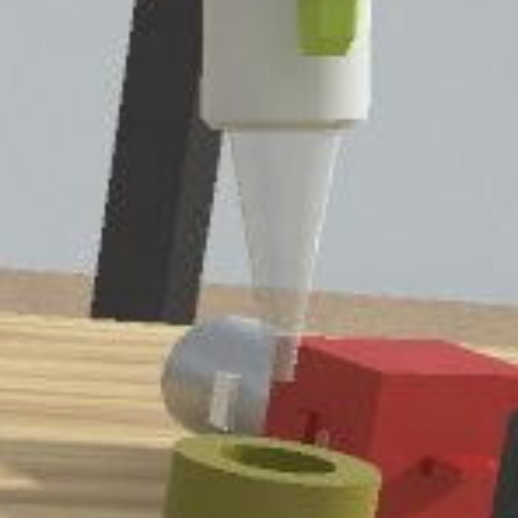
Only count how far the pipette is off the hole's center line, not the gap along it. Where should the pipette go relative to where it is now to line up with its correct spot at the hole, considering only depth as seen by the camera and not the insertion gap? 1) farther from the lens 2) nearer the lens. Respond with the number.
2

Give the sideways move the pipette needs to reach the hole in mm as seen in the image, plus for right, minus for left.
+0.9 mm

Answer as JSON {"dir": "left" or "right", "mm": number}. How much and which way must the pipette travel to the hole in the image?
{"dir": "right", "mm": 0.9}

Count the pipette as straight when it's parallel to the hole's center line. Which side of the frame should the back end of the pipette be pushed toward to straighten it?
Right

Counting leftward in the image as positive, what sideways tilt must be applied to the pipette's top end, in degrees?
-8.2°

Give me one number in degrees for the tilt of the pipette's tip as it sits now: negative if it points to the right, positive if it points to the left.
-8.2°
